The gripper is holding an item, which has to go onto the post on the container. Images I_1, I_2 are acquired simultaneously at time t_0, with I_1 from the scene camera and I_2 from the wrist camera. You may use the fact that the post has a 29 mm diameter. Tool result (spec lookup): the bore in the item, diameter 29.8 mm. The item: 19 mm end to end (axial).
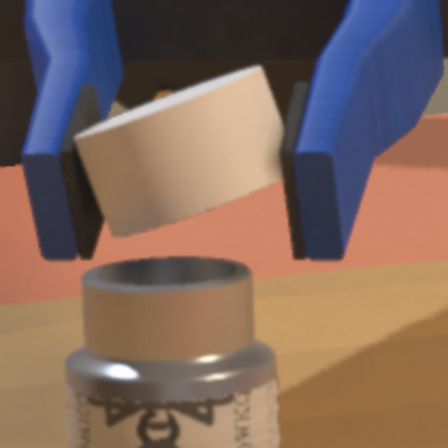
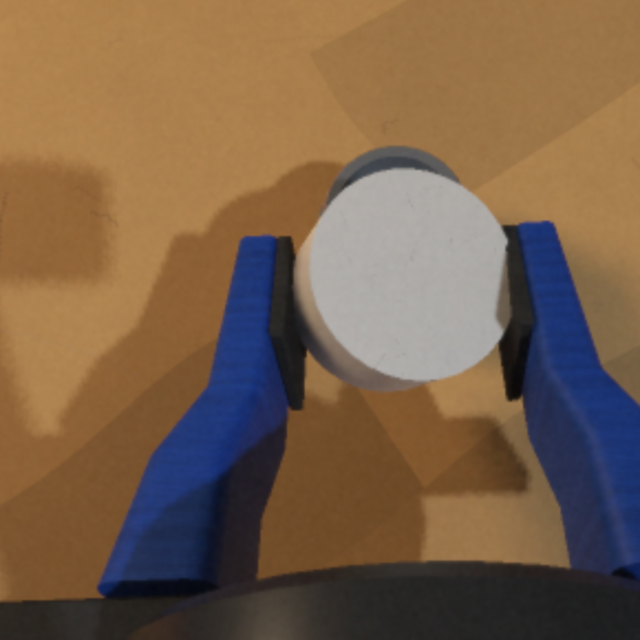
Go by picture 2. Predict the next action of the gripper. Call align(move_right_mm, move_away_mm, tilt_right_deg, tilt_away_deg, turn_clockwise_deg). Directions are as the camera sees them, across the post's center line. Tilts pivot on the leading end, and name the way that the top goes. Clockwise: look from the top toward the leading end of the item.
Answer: align(3.8, 18.7, -19, 1, 0)
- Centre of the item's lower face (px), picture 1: [205, 202]
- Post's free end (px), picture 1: [166, 271]
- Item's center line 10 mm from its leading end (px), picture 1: [184, 148]
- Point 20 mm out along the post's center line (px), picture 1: [161, 153]
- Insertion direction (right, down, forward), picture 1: [0.03, 0.96, 0.27]
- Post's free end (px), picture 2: [395, 212]
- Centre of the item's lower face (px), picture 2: [382, 296]
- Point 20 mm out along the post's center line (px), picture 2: [393, 174]
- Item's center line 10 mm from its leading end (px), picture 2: [400, 283]
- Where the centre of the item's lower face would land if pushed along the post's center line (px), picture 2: [384, 305]
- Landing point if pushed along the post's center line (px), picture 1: [207, 250]
